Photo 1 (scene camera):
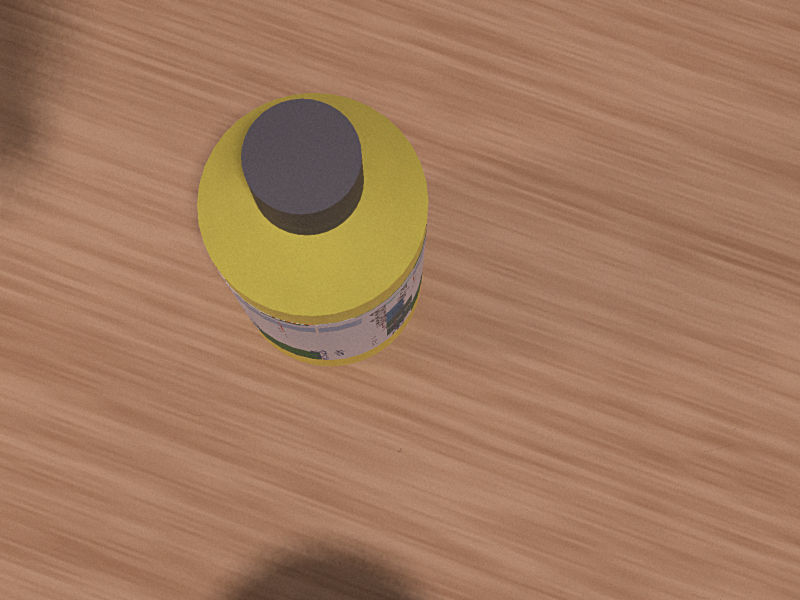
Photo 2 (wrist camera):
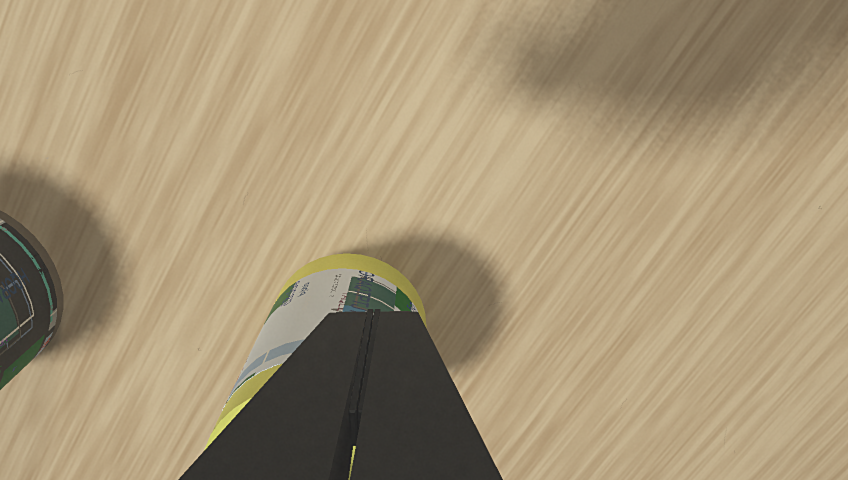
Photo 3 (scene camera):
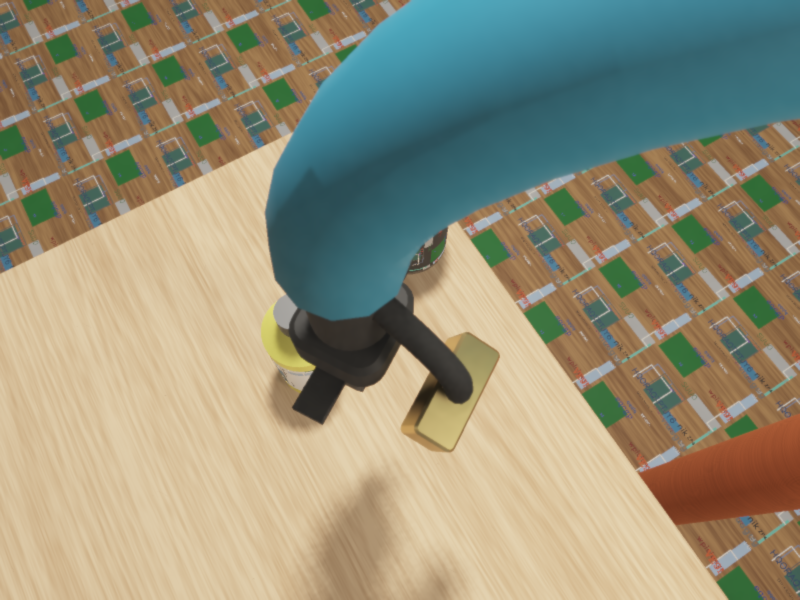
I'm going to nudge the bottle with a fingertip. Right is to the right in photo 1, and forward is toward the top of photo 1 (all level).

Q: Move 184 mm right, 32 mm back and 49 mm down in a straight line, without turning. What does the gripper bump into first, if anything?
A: The bottle
